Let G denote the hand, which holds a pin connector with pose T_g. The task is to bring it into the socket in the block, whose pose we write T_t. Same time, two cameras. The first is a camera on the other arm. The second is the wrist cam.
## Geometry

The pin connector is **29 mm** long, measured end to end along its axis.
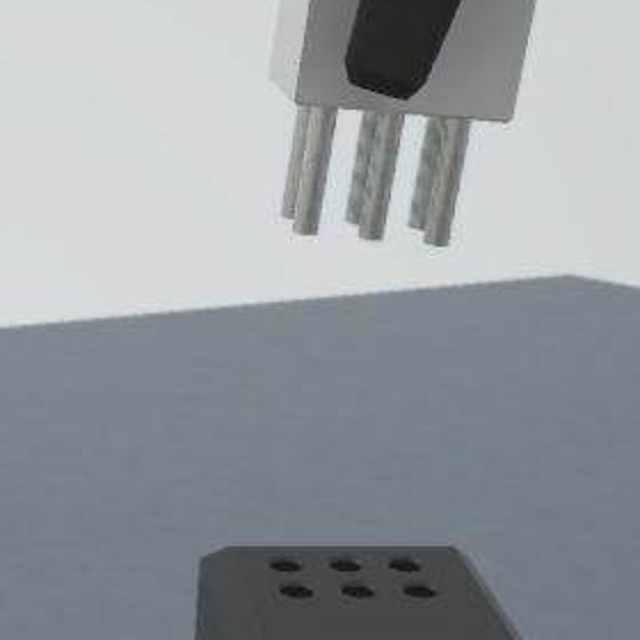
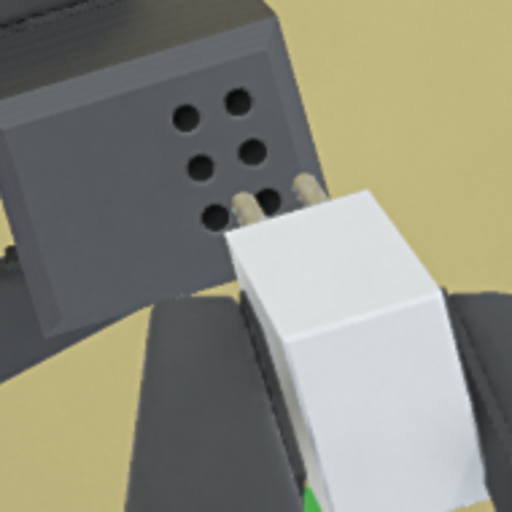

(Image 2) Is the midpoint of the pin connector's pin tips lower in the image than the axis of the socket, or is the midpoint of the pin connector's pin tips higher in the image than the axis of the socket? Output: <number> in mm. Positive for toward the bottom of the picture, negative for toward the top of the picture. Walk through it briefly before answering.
Tip at (289, 250), socket at (227, 161)
Gap along the axis ≈ 29.9 mm
Pushed straight in, it lands at (221, 145)
Its miss has a component of 16.5 px toward the top of the picture
Scale that way ≈ 10.3 px/mm
Offset = 16.5 / 10.3 = 1.6 mm
So: -1.6

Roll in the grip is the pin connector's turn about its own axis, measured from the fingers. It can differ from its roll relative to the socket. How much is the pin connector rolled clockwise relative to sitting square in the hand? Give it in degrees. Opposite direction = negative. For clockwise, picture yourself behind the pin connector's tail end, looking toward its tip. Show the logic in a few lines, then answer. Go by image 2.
Across its tip, its midline runs from (250, 262) to (327, 239)
Square in the fingers, that would run from (249, 252) to (329, 249)
So it's rolled about 16° counterclockwise
So: -16

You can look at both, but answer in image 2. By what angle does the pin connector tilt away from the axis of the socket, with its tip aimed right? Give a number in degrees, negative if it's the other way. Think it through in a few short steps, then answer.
Tip at (289, 250)
20 mm back along its center line: (356, 363)
If it were straight, that would be at (348, 343)
The difference has a component of 9.2 px right
At about 13.89 px/mm, that's 9.2 / 13.89 = 0.7 mm
Its tail end leans asin(0.7 / 20) = 2° that way, so its tip points left
So: -2

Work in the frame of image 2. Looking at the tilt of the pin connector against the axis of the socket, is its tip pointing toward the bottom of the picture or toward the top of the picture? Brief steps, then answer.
Tip at (289, 250)
20 mm back along its center line: (356, 363)
If it were straight, that would be at (348, 343)
The difference has a component of 20.6 px toward the bottom of the picture
At about 13.25 px/mm, that's 20.6 / 13.25 = 1.6 mm
Its tail end leans asin(1.6 / 20) = 5° that way, so its tip points toward the top of the picture
So: Up

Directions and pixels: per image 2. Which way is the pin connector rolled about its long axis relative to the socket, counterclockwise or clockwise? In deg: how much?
0°
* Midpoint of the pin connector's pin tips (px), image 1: (363, 230)
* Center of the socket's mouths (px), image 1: (351, 576)
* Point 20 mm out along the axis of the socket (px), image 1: (373, 349)
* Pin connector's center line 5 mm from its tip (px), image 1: (374, 166)
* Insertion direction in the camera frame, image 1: [0.00, 0.93, 0.37]
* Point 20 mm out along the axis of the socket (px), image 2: (270, 230)
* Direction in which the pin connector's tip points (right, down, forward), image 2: [-0.04, -0.24, 0.97]
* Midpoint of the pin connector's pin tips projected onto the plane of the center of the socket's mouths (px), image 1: (331, 576)

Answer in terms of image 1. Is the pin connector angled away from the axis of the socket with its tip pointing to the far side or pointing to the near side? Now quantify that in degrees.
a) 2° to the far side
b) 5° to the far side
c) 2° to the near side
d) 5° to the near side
c

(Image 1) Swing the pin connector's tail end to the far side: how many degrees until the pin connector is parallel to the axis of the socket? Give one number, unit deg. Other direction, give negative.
-2
